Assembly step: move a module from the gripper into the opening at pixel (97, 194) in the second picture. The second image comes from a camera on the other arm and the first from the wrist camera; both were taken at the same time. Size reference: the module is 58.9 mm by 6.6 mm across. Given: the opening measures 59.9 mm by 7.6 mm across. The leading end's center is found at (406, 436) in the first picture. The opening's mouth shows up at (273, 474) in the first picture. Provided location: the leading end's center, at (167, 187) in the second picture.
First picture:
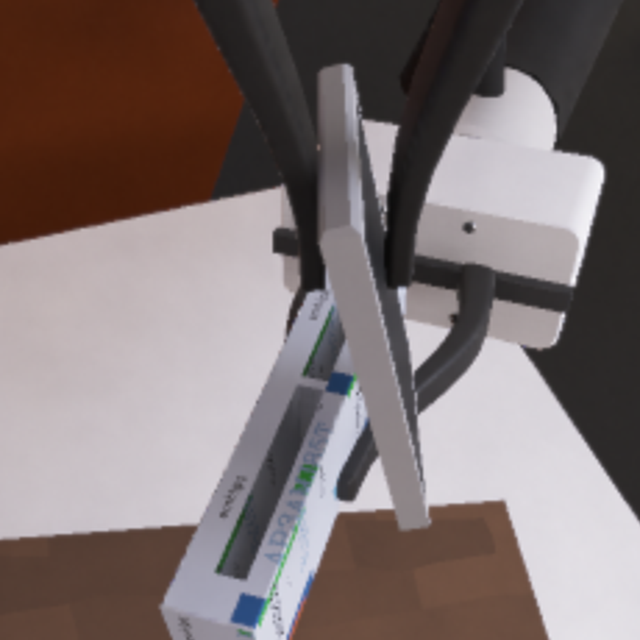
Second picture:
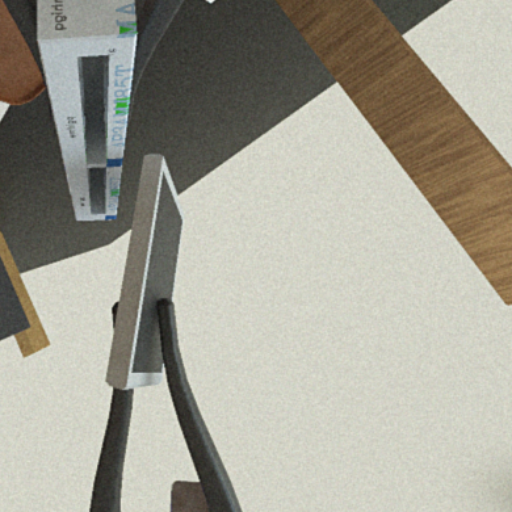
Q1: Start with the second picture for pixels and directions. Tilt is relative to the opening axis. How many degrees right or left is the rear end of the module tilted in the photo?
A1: 12.7° left.

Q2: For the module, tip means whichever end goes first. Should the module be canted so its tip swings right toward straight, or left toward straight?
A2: Left

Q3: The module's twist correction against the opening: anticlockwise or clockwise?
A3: The twist correction is clockwise.

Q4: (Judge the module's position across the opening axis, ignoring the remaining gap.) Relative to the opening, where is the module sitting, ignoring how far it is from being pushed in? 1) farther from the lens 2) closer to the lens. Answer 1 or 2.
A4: 2

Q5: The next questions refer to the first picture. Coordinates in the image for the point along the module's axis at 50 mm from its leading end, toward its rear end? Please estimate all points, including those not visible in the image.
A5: (366, 265)

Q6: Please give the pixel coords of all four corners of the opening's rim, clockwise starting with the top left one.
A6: (297, 384), (324, 390), (245, 581), (214, 573)

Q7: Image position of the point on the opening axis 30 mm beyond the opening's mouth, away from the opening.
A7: (263, 390)

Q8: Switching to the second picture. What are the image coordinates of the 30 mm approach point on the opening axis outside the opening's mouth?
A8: (100, 258)

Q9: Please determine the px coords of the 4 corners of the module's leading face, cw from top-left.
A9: (148, 154), (160, 154), (181, 211), (173, 211)

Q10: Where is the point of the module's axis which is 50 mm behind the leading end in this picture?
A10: (149, 309)

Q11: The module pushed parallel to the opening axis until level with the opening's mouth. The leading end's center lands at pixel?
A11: (166, 177)

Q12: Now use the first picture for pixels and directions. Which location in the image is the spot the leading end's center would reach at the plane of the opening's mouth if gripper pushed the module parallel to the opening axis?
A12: (405, 447)

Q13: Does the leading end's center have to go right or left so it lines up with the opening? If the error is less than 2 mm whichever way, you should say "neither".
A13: Left

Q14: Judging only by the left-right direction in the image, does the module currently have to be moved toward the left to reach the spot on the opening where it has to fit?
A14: Yes
